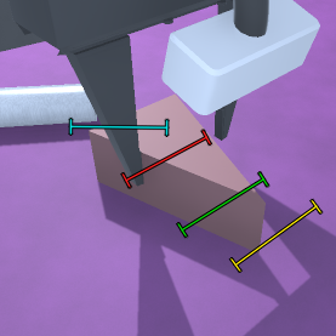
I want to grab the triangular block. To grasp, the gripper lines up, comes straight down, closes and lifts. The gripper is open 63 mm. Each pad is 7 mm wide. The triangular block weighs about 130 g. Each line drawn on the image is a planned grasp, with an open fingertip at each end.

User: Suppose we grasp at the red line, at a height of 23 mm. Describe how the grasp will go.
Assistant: It's held firmly, and lifts cleanly.
